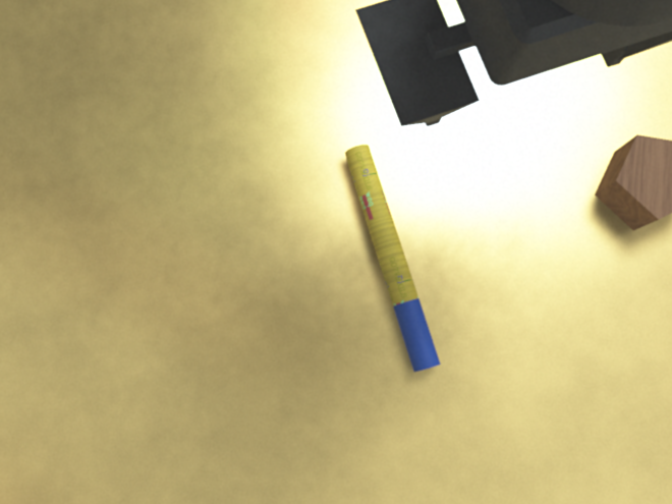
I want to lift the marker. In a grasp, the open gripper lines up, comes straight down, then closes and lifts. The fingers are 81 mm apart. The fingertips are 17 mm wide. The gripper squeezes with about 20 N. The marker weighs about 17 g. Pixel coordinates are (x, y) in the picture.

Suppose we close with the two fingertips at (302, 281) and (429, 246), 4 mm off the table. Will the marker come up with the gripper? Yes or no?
Yes
